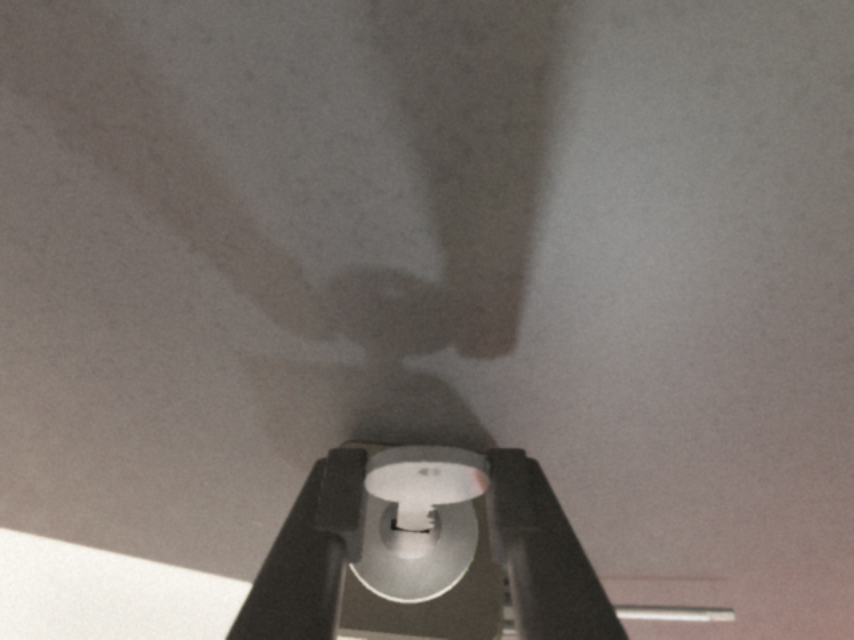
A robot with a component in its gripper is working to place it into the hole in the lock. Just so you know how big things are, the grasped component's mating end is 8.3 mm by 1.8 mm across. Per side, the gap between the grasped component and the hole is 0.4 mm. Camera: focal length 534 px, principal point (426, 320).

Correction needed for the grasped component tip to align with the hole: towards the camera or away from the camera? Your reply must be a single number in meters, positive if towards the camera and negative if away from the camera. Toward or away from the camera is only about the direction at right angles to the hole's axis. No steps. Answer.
-0.0001
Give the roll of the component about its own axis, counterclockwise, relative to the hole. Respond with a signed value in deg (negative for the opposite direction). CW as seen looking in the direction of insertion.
5
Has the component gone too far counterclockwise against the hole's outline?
Yes
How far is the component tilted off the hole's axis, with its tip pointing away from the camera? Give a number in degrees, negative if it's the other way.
1
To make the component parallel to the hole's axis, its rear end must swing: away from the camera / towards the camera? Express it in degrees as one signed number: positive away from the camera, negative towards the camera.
1
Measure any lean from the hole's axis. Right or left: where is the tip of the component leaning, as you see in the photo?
left
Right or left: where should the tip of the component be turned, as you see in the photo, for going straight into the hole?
right
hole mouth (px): (410, 526)
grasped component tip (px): (414, 526)
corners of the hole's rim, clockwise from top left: (391, 518), (430, 522), (429, 533), (390, 530)
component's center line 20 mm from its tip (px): (421, 499)
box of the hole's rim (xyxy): [390, 518, 430, 533]
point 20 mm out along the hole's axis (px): (410, 497)
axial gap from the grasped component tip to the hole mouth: 0.0002 m
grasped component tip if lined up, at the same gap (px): (410, 525)
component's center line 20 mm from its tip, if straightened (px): (414, 497)
